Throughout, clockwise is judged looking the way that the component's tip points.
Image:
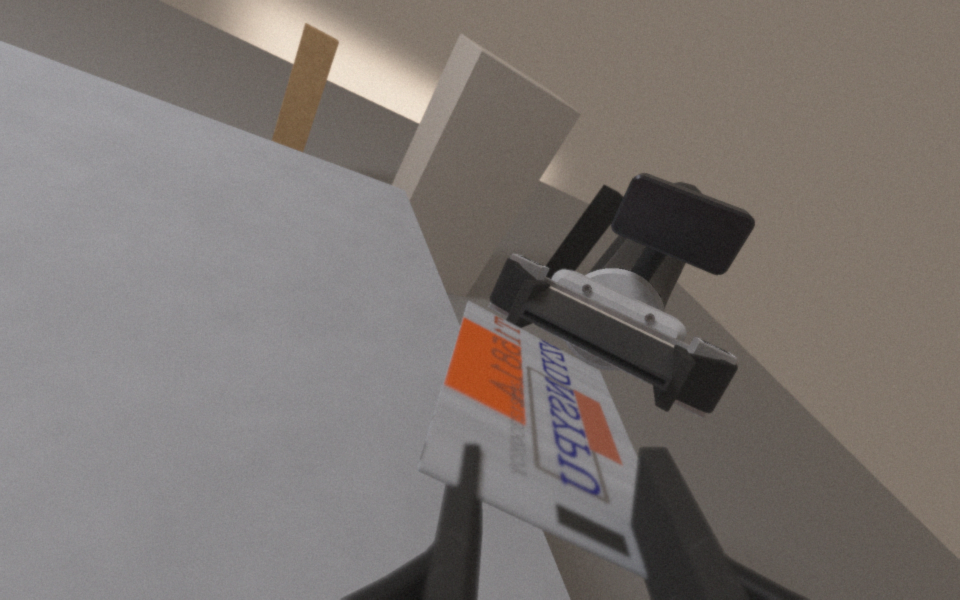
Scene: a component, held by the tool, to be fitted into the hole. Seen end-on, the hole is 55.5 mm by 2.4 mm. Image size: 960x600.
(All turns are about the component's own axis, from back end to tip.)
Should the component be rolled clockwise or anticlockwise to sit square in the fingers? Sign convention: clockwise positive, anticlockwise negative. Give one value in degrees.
-29
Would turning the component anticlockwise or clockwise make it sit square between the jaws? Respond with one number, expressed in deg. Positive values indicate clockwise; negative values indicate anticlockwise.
-29
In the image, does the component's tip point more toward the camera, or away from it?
Away
